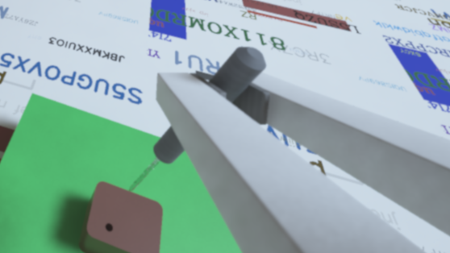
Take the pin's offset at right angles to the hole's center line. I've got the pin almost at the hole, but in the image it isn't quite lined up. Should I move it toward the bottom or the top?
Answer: bottom

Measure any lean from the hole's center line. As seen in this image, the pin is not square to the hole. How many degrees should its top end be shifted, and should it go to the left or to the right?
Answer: 7 degrees, to the left

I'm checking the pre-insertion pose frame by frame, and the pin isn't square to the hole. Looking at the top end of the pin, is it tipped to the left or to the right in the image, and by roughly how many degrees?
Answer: To the right, about 7°

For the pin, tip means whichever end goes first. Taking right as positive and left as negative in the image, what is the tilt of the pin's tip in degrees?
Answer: -7°
